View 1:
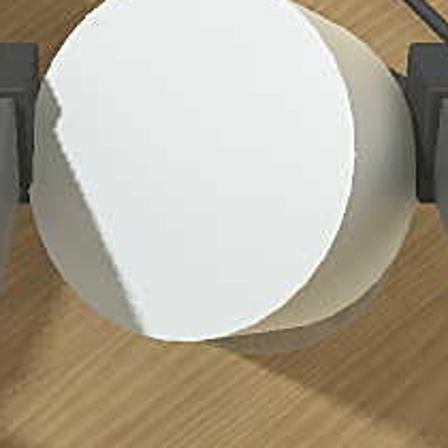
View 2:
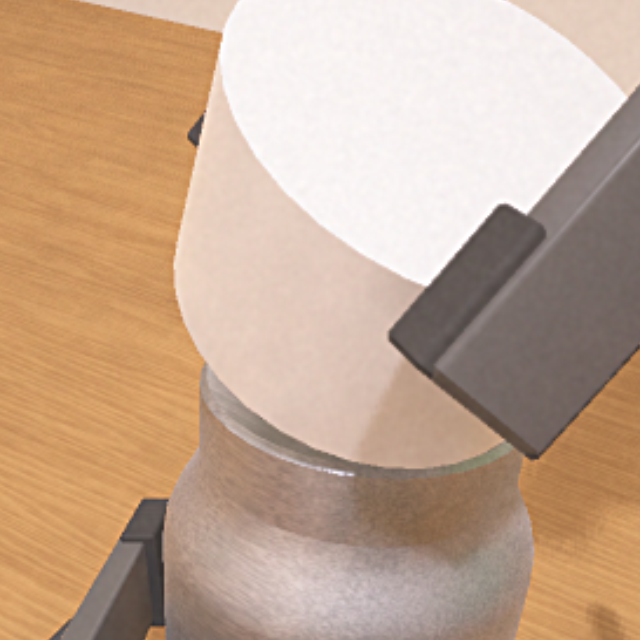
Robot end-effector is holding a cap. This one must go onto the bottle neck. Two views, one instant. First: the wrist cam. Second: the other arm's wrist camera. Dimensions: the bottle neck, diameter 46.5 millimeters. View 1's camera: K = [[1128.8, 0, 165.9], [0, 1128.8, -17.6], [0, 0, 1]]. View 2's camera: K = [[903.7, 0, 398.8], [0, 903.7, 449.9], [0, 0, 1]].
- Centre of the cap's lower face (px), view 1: (264, 164)
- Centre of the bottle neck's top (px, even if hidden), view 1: (268, 185)
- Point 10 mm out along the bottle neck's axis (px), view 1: (273, 179)
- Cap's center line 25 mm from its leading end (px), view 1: (194, 151)
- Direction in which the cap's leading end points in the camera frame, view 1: [0.47, 0.21, 0.86]
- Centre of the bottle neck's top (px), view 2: (369, 379)
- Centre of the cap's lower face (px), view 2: (371, 299)
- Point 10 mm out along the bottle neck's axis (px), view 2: (377, 313)
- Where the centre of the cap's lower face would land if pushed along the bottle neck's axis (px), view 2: (361, 386)
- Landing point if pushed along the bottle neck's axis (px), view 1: (258, 173)

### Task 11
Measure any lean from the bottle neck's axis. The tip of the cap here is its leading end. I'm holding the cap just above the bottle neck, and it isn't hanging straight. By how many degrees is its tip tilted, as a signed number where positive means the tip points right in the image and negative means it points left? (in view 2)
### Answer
-14.4°

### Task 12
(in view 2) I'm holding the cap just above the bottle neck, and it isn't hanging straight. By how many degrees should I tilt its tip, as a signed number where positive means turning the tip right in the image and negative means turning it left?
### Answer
14.4°

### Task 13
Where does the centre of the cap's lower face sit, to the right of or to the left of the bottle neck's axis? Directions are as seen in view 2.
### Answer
Left

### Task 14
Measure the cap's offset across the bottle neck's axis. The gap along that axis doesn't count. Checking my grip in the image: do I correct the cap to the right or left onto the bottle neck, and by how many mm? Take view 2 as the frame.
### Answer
Right, 1 mm

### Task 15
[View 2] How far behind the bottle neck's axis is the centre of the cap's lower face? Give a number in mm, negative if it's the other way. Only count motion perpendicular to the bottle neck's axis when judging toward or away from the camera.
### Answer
-2

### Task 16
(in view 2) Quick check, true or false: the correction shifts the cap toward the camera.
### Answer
False

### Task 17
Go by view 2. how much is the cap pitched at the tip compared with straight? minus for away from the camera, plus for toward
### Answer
-24.4°

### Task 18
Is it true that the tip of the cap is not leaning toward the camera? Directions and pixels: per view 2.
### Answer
Yes

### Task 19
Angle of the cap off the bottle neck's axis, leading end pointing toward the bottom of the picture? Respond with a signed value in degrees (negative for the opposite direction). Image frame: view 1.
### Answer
-1.9
